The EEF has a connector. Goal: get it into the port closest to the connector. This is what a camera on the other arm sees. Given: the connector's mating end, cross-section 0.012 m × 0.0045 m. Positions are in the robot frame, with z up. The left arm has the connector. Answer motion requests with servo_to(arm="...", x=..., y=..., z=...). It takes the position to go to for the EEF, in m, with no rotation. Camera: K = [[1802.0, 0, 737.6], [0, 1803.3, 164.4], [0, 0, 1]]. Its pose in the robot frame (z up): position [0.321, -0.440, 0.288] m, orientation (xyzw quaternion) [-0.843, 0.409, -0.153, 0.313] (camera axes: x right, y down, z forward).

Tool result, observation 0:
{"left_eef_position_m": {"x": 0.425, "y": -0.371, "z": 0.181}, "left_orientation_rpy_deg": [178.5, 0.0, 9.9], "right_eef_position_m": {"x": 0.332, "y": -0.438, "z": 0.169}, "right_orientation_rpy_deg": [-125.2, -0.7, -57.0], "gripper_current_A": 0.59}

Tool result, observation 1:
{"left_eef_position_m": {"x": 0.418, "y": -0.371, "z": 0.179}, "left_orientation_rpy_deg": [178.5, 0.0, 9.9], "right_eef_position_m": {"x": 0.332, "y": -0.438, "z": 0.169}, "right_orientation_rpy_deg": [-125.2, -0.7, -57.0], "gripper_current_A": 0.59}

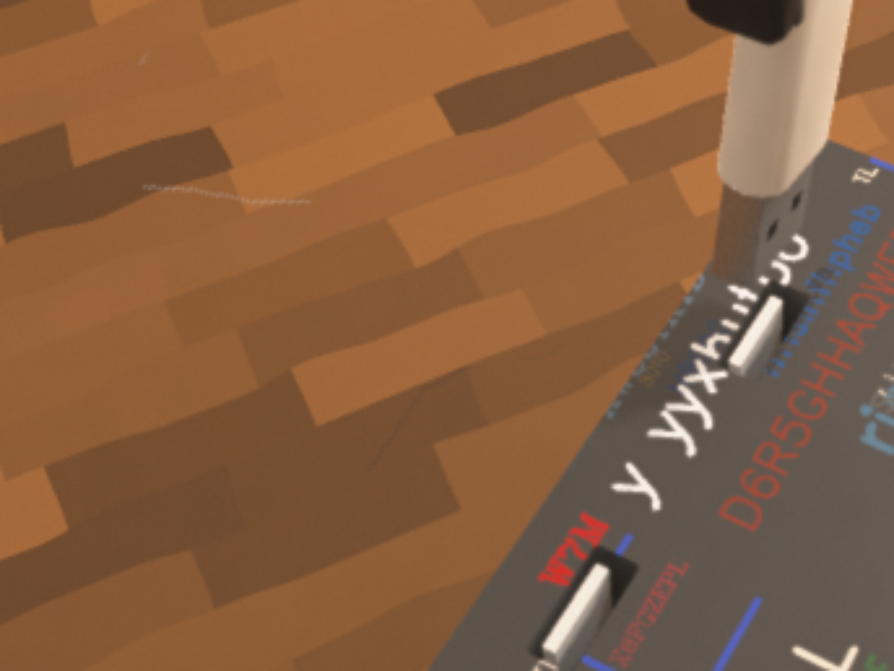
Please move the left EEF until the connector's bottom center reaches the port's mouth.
servo_to(arm="left", x=0.418, y=-0.372, z=0.167)
